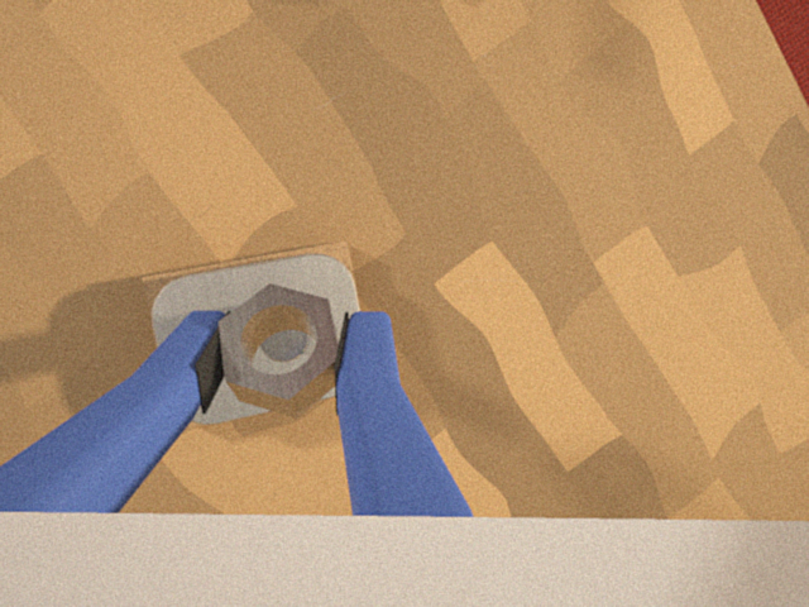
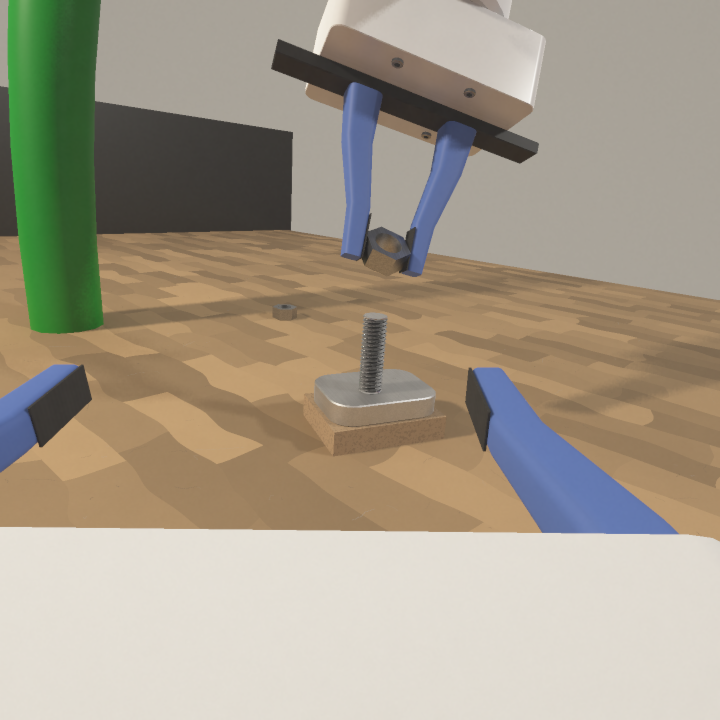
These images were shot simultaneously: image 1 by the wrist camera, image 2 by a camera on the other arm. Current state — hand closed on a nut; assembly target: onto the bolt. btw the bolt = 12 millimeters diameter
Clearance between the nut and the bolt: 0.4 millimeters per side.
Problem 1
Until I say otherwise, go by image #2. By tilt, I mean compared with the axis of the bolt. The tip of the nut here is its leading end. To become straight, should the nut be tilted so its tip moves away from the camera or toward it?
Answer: It should be tilted so its tip moves toward the camera.
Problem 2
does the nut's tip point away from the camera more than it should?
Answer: yes
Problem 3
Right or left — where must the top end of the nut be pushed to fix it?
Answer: It must be pushed to the left.
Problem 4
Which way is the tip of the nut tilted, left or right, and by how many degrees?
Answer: Left, 19 degrees
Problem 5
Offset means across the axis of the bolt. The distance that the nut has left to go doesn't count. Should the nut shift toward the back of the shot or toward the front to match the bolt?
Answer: Toward the front
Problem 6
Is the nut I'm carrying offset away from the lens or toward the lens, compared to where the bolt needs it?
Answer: It's offset away from the lens.
